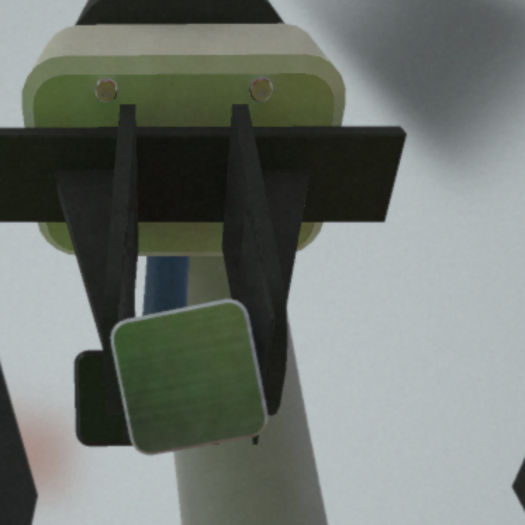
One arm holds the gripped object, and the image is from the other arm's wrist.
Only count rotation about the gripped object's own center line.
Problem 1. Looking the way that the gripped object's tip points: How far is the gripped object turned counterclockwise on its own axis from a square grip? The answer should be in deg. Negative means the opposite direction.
-12

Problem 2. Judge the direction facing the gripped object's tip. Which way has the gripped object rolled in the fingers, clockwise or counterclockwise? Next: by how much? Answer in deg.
12 degrees counterclockwise

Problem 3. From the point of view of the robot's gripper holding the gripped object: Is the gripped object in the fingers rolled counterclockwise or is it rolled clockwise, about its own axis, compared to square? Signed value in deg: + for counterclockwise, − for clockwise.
-12
